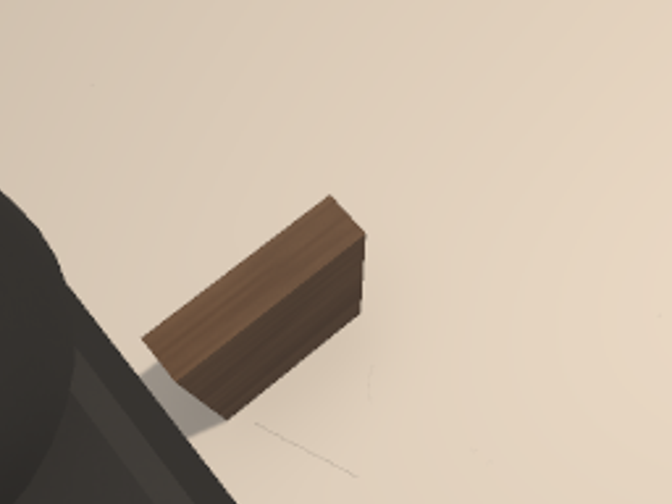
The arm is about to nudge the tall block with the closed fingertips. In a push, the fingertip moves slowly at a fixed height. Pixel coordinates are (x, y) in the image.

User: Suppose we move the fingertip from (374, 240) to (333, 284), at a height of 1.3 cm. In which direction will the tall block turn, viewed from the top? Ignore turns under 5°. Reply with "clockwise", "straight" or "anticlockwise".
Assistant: straight
